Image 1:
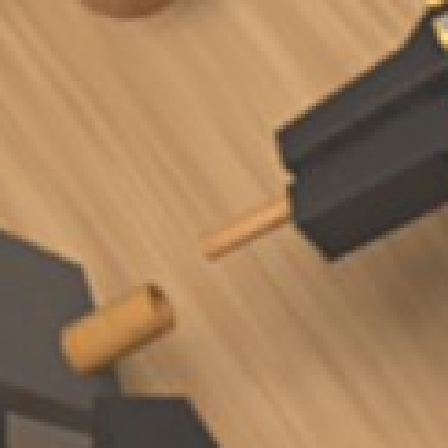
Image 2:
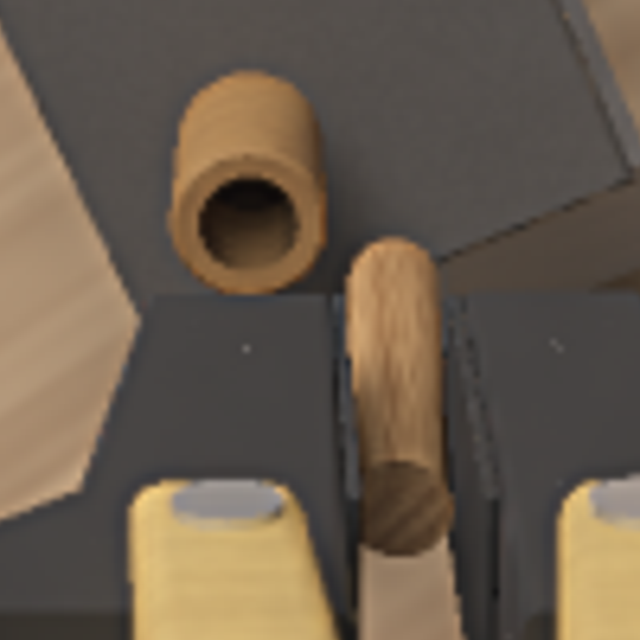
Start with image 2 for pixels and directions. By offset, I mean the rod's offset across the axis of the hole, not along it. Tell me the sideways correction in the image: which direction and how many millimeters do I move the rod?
Left, 8.6 mm
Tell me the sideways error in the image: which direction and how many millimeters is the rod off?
Right, 8.6 mm
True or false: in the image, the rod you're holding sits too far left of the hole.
False
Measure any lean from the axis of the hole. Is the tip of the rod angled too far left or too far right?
Too far right
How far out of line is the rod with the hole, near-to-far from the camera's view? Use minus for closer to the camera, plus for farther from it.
+0.8 mm
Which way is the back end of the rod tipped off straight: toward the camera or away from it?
The back end is tipped away from the camera.
